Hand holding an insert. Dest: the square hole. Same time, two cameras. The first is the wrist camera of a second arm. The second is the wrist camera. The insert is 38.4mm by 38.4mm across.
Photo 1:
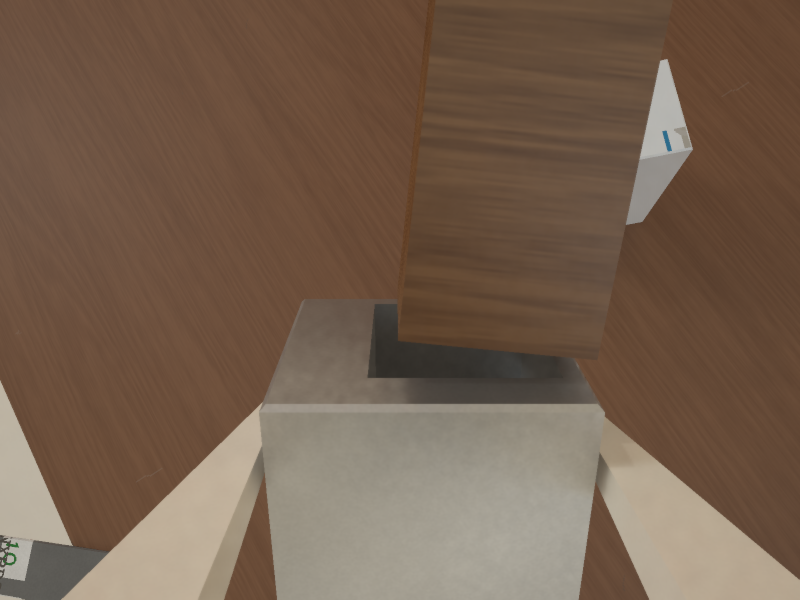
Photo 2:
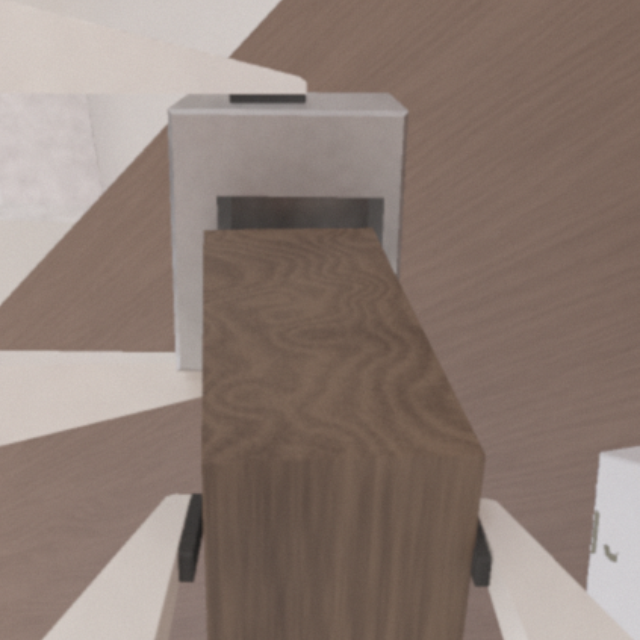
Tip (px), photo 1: [484, 318]
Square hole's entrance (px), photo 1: [457, 336]
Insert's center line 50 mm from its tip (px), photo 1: [520, 79]
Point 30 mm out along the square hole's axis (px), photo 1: [461, 206]
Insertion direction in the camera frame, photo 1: [0.00, 0.93, 0.37]
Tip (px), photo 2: [287, 307]
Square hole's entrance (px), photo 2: [299, 278]
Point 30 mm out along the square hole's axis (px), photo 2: [299, 315]
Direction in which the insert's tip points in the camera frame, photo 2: [-0.08, -0.45, 0.89]
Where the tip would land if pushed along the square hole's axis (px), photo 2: [287, 300]
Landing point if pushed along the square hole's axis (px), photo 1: [483, 341]

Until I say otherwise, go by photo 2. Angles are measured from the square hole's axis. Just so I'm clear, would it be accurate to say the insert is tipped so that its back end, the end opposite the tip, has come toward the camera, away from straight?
No

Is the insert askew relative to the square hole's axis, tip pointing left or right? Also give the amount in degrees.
Left, 5 deg

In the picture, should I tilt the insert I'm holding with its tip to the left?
No

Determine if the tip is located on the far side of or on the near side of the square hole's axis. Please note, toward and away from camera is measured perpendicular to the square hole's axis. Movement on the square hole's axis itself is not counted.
Far side

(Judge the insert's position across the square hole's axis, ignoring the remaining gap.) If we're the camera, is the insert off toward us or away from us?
away from us
